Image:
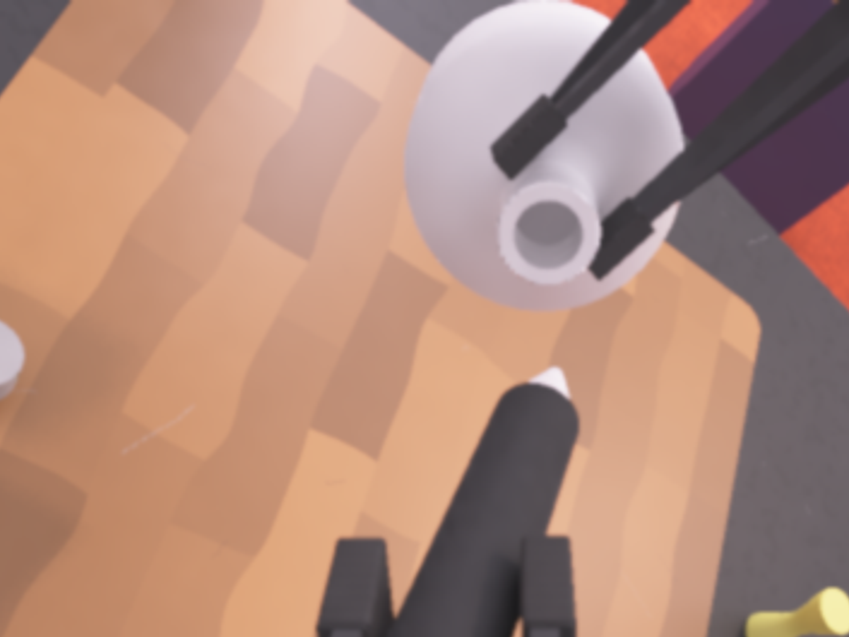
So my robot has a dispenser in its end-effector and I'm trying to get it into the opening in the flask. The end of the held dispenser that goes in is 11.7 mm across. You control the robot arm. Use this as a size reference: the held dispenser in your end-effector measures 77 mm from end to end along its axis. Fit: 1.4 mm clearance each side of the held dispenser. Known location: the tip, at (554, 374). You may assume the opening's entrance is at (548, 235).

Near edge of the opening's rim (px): (545, 200)
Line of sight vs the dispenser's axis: 27.9°
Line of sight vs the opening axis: 18.8°
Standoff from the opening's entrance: 58.1 mm
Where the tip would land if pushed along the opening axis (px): (546, 251)
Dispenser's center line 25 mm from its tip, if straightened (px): (560, 450)
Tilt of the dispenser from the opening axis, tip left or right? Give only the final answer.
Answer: Right
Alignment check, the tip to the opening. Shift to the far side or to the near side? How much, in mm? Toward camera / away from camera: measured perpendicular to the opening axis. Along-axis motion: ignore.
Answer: 3.4 mm to the near side
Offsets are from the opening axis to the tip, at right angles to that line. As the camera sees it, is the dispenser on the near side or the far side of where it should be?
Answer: the far side
